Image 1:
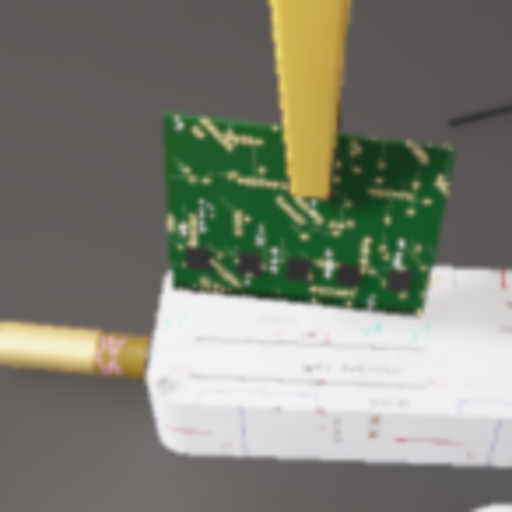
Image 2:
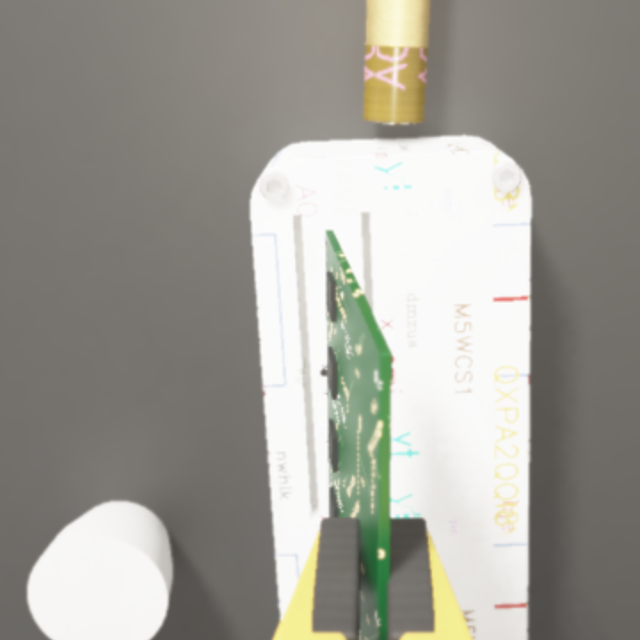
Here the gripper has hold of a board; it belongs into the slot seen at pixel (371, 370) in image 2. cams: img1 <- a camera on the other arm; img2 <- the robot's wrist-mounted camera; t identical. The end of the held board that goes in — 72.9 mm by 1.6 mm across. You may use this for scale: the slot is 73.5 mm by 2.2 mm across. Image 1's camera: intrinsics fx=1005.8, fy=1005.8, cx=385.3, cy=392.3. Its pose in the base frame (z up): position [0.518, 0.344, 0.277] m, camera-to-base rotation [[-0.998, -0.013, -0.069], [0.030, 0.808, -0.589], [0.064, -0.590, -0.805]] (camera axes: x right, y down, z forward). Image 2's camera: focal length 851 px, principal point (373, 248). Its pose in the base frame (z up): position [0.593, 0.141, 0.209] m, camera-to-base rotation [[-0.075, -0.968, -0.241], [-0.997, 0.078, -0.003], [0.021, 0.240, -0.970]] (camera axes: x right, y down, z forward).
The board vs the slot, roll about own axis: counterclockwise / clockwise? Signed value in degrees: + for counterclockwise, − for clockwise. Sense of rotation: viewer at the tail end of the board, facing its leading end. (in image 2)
-2
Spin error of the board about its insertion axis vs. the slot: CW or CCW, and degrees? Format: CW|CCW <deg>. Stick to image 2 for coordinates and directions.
CW 2
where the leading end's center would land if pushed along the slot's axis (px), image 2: (334, 357)
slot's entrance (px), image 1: (311, 344)
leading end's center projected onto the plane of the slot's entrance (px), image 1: (298, 364)
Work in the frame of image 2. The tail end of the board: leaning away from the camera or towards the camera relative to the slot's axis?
away
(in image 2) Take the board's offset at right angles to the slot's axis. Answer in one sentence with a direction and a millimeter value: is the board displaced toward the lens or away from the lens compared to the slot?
It is displaced 3 mm toward the lens.
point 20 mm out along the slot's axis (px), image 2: (373, 407)
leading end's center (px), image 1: (298, 304)
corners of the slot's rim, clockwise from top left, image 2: (360, 216), (370, 215), (381, 511), (372, 511)
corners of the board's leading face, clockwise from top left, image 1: (176, 289), (418, 315), (418, 318), (175, 292)
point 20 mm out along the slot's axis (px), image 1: (311, 302)
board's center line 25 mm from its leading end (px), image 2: (349, 481)
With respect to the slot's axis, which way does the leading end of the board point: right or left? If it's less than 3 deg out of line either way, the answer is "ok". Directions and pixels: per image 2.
left
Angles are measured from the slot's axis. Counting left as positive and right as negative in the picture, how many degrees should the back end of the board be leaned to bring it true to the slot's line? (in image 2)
9°
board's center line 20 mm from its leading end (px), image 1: (302, 248)
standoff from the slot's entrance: 29 mm
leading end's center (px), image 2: (330, 411)
